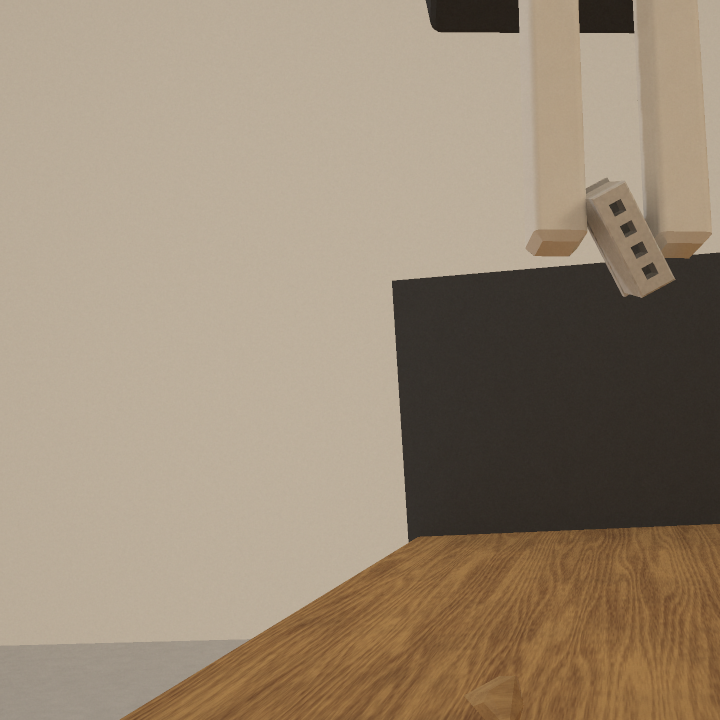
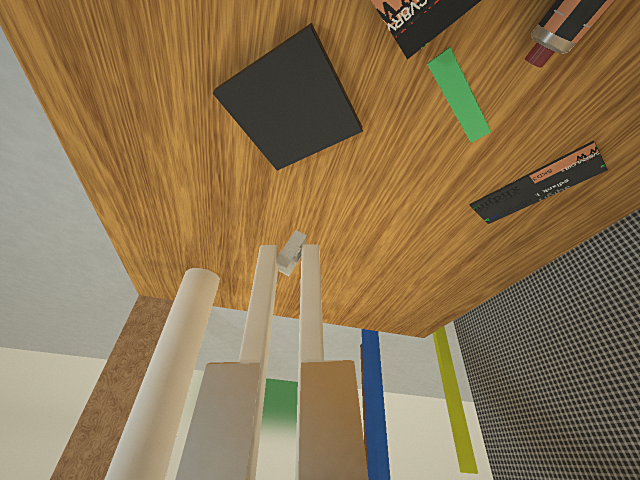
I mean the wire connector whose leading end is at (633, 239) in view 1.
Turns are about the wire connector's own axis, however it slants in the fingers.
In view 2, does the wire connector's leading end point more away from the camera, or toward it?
Away
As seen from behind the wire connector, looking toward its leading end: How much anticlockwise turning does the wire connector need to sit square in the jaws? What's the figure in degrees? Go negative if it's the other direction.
29.4
